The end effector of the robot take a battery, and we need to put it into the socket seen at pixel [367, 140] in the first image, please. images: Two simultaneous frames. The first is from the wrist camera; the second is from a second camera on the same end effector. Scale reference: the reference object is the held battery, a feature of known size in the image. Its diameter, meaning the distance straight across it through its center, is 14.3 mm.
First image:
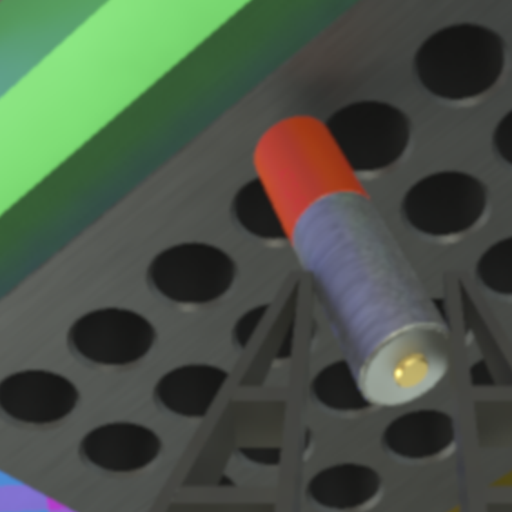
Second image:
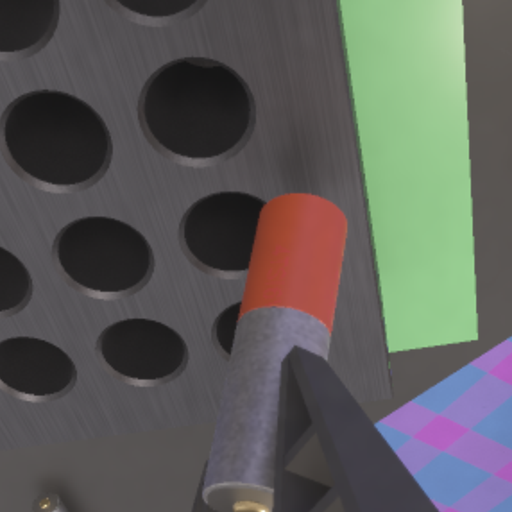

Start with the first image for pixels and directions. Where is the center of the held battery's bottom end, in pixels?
(292, 149)

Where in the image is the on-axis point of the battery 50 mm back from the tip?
(409, 366)

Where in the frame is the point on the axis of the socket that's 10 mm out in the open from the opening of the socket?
(371, 175)

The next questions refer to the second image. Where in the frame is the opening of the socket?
(231, 237)

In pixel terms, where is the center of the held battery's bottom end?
(303, 221)

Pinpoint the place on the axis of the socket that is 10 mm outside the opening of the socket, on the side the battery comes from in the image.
(229, 272)

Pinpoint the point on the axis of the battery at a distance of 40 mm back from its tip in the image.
(263, 442)

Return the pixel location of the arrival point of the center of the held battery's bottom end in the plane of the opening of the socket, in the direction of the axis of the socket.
(302, 190)

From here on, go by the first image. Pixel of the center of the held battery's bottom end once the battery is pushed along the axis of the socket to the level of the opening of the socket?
(291, 119)

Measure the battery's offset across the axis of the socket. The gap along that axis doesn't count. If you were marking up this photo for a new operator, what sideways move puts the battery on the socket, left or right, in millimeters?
Right, 14.0 mm

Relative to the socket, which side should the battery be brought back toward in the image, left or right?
Right

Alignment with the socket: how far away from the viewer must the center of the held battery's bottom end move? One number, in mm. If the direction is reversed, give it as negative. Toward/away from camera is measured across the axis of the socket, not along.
6.4

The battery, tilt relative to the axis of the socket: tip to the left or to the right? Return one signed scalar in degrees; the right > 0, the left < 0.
-18.0

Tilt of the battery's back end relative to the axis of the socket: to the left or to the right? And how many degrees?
Right, 18.0 degrees
